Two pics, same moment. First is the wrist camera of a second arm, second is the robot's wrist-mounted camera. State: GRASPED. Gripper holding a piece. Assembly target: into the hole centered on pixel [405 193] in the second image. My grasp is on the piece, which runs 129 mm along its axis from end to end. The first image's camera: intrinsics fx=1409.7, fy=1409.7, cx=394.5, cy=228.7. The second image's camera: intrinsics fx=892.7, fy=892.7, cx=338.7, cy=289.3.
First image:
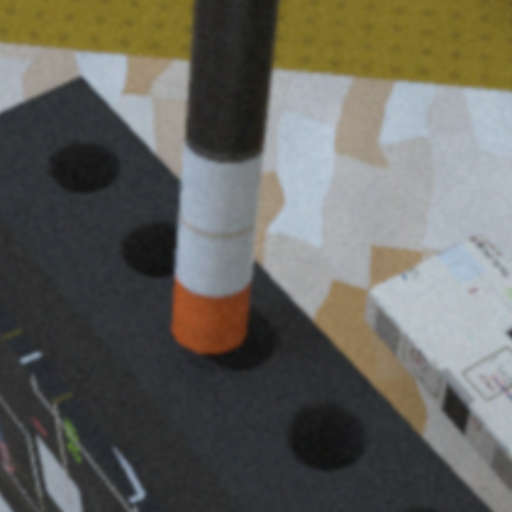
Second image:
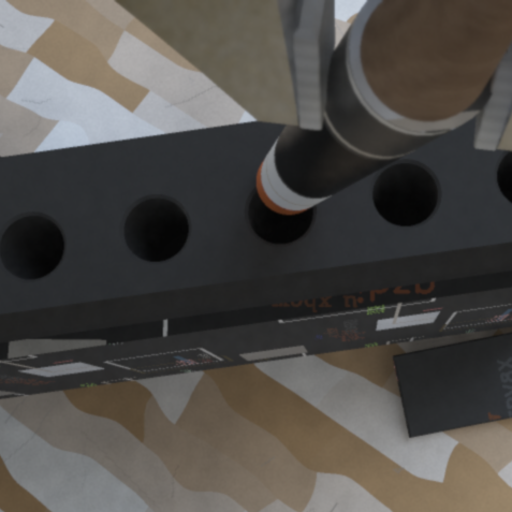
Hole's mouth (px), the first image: (159, 247)
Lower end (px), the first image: (208, 333)
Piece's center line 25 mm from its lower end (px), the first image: (219, 211)
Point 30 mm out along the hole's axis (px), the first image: (152, 129)
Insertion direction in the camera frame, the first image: [-0.09, 0.65, 0.76]
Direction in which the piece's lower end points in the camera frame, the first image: [-0.14, 0.81, 0.57]
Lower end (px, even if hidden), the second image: (288, 182)
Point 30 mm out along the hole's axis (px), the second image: (414, 143)
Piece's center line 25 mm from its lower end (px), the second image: (304, 167)
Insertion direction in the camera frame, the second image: [0.02, 0.16, 0.99]
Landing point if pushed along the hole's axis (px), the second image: (289, 186)
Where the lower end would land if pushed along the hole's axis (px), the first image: (208, 341)

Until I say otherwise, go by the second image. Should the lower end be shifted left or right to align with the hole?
Right

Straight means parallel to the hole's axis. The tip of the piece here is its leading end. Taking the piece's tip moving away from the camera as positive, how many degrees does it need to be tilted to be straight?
-11°

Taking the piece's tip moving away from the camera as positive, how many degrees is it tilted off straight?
11°

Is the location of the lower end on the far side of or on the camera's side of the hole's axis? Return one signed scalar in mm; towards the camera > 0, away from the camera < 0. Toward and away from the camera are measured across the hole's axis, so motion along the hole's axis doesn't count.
-2.8

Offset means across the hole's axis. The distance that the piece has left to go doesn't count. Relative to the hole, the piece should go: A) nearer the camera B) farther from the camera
A

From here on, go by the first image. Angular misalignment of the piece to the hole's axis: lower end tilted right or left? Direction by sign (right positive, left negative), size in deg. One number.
-5

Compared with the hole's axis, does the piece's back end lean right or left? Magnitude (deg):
5° right
